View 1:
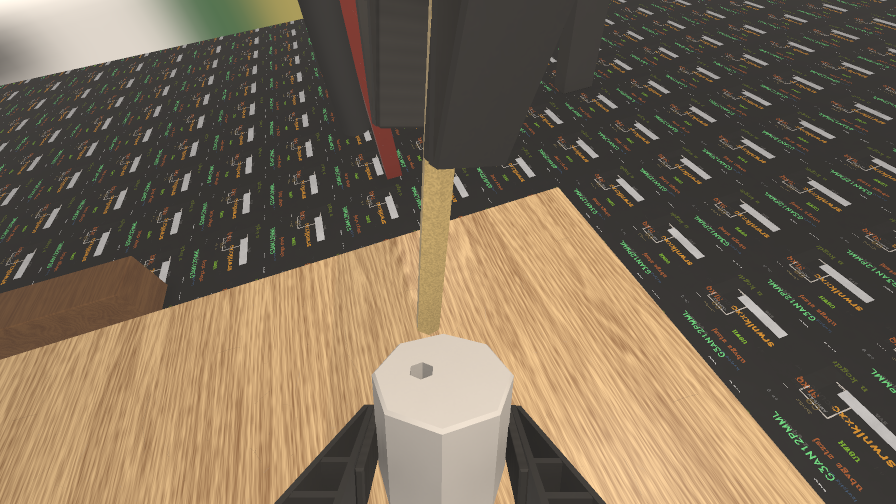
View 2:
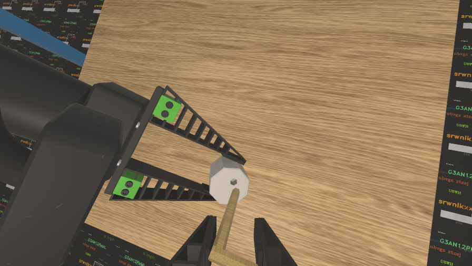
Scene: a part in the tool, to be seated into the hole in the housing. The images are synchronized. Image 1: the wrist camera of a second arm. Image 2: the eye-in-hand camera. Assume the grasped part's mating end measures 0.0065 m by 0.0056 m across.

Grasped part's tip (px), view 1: (427,326)
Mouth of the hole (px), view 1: (421,370)
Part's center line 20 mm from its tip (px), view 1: (431,268)
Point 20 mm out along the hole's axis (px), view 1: (420,306)
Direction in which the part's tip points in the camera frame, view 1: [-0.08, 0.79, 0.60]
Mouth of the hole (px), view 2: (233,181)
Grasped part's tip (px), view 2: (236,191)
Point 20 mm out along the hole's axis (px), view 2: (237,192)
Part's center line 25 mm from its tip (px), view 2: (231,205)
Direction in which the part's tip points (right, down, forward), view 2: [0.13, -0.11, 0.99]
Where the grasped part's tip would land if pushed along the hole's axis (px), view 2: (234,184)
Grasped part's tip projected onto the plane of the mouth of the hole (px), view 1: (427,367)
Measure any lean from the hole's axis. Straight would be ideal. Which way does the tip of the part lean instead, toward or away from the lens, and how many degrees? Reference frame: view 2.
Away from the lens, 9°
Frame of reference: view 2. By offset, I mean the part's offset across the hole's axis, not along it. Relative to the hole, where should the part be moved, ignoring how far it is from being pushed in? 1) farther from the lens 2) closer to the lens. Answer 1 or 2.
2
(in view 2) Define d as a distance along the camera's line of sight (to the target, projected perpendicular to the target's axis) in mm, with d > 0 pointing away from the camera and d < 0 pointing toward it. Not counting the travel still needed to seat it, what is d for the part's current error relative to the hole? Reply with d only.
2.1
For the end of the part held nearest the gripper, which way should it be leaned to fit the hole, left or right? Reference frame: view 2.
right
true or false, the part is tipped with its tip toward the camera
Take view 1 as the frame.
false
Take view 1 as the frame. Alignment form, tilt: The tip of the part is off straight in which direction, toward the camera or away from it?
The tip is off straight by 16° away from the camera.
